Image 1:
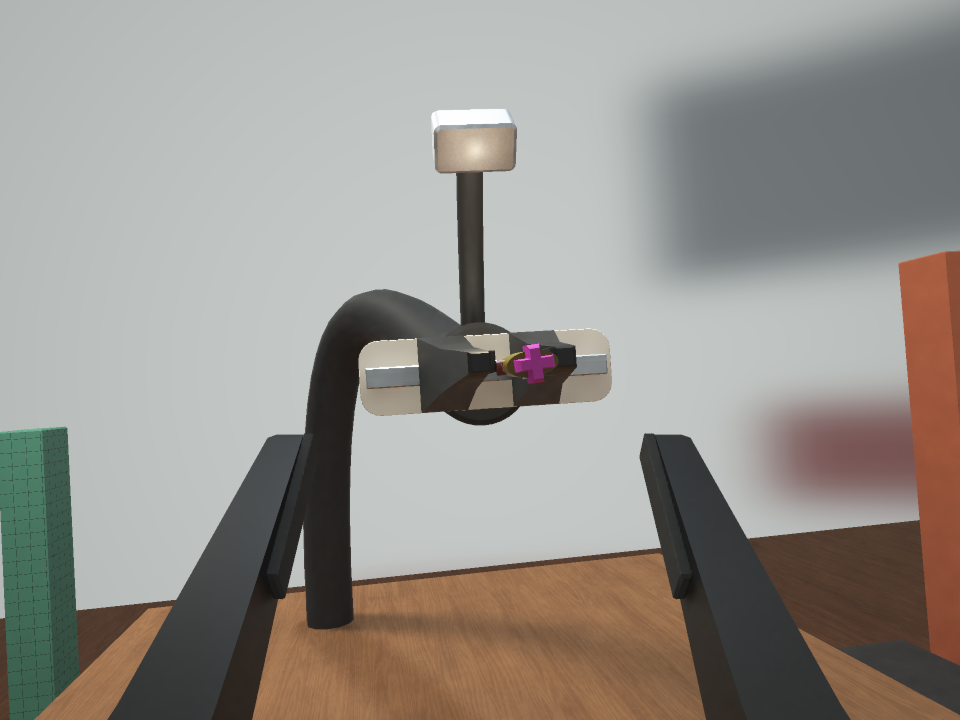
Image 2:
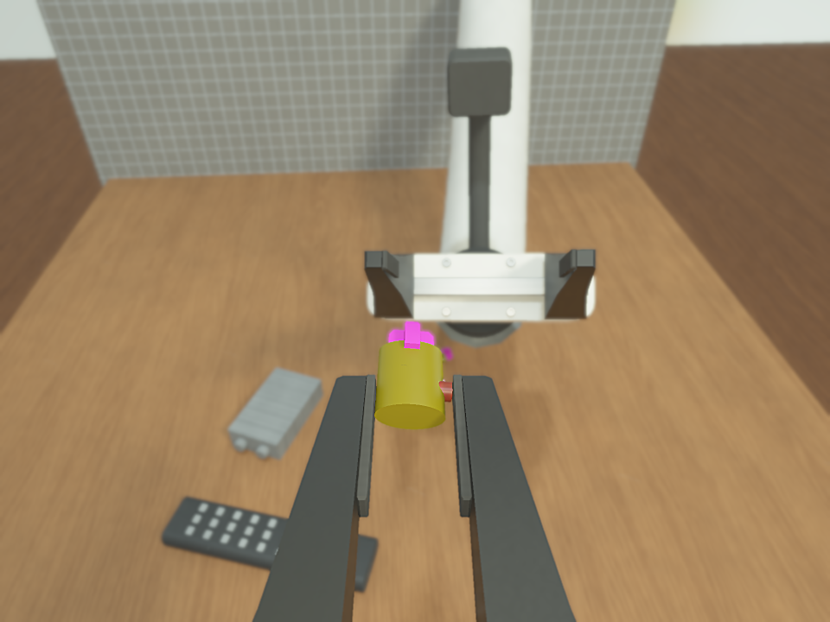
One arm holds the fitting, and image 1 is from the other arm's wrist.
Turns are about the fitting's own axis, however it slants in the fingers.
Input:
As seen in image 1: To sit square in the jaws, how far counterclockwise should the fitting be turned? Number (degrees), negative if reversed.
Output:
-5

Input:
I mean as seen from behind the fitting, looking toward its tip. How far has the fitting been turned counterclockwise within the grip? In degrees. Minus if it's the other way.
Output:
-5

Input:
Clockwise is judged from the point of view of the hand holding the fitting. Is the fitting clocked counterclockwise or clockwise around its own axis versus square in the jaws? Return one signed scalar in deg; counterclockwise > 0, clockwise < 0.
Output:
-5

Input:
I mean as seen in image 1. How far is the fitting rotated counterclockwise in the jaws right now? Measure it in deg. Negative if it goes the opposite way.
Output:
5

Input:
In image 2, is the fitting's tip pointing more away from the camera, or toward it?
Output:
Away
